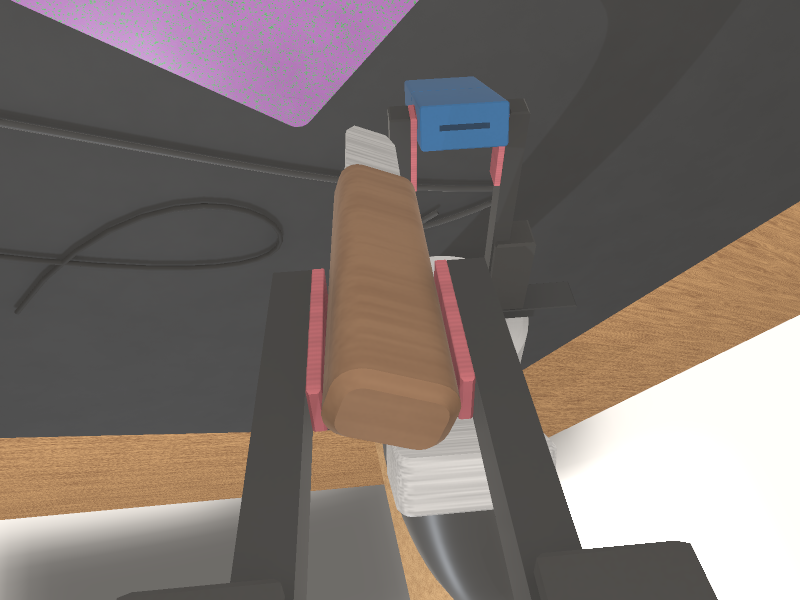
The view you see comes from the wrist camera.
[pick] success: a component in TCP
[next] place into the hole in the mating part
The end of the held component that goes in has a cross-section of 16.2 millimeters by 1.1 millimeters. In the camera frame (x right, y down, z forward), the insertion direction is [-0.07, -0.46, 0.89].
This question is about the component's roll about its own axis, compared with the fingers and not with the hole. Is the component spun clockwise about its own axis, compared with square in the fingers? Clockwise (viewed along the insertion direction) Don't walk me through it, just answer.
yes
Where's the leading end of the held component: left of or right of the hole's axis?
left
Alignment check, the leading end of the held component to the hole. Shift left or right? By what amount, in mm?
31.9 mm right
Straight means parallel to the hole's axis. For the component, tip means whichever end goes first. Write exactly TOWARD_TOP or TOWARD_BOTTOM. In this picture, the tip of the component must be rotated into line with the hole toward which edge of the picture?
TOWARD_BOTTOM
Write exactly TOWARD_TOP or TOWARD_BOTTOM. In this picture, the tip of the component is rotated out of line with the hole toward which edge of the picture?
TOWARD_TOP
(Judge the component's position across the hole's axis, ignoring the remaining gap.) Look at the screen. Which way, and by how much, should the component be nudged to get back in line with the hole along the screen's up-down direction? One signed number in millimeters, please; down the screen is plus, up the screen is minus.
-0.9 mm
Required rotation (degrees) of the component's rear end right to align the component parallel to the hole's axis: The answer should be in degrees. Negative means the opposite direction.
0
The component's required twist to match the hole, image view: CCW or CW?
CCW
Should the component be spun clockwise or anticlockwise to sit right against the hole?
anticlockwise
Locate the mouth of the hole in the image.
(464, 126)
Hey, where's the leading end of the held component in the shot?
(369, 131)
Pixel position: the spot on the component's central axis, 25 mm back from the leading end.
(371, 158)
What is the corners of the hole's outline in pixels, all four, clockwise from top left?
(439, 125), (490, 122), (490, 128), (439, 131)
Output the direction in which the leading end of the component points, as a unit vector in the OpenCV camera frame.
[-0.07, -0.55, 0.83]
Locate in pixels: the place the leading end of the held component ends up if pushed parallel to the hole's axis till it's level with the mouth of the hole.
(369, 131)
